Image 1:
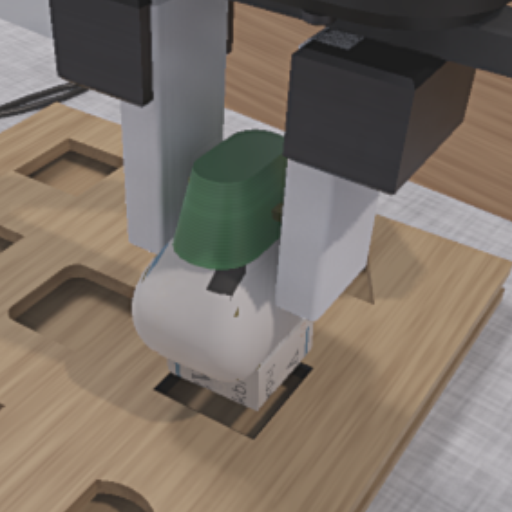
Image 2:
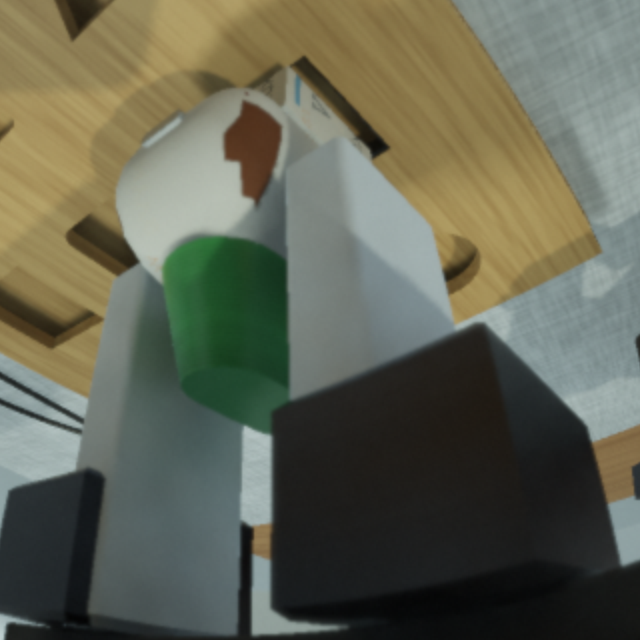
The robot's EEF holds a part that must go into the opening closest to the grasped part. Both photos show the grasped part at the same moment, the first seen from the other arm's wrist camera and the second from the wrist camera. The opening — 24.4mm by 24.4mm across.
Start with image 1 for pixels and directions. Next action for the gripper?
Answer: Move the part 1.2 mm left and 3.1 mm to the near side. Then guide it straight in.
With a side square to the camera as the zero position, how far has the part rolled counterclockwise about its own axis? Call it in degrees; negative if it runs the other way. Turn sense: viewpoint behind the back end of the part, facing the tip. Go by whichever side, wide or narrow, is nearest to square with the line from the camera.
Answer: -32.1
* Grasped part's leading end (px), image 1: [240, 362]
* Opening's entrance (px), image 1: [234, 378]
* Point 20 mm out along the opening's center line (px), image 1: [237, 309]
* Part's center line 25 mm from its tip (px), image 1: [241, 270]
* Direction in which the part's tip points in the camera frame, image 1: [0.00, 0.76, 0.65]
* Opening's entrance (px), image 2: [294, 141]
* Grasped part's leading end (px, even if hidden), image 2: [279, 138]
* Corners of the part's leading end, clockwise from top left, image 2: [194, 131], [287, 65], [365, 146], [273, 199]
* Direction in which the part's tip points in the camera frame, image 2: [0.07, -0.69, 0.72]
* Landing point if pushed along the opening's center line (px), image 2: [280, 132]
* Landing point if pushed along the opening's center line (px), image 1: [240, 368]
